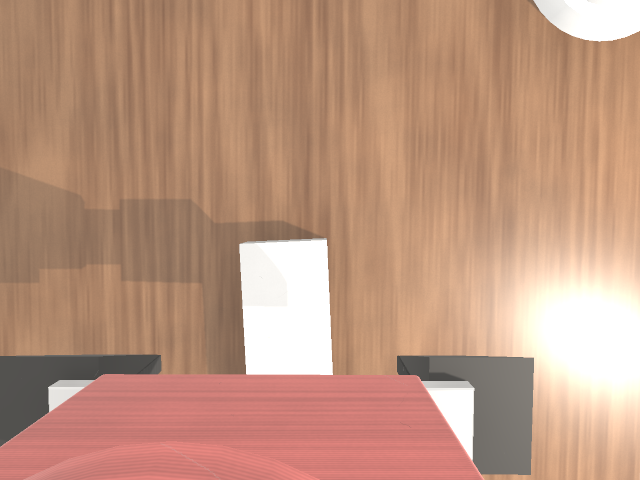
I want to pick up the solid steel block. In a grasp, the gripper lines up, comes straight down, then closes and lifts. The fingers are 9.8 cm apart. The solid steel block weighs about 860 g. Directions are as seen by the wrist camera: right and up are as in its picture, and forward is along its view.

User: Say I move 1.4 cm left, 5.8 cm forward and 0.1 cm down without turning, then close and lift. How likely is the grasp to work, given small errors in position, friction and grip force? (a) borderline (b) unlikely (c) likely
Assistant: c
